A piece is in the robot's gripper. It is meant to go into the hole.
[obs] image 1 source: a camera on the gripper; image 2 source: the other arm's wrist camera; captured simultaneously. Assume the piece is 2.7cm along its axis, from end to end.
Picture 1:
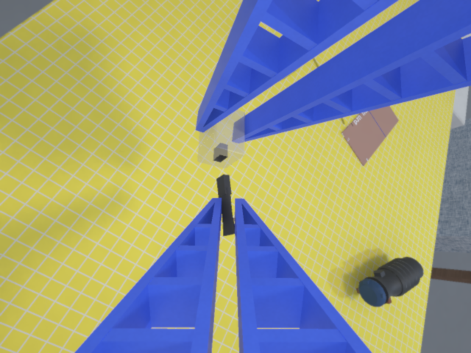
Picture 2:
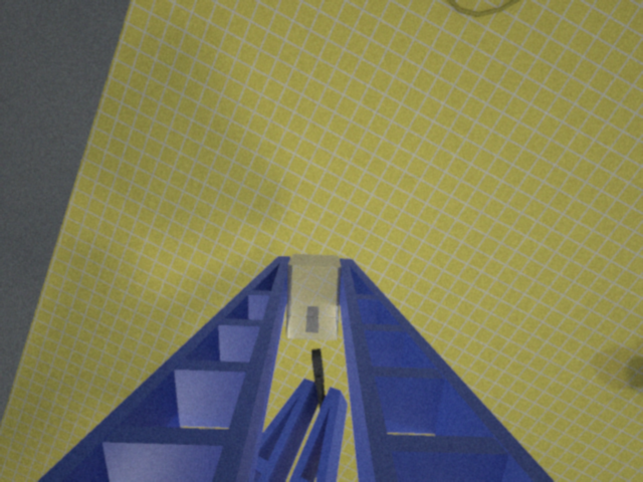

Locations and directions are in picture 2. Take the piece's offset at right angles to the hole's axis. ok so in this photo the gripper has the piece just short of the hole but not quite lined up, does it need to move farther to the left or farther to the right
farther to the left
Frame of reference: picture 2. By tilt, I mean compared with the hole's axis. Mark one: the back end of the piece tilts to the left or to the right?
right
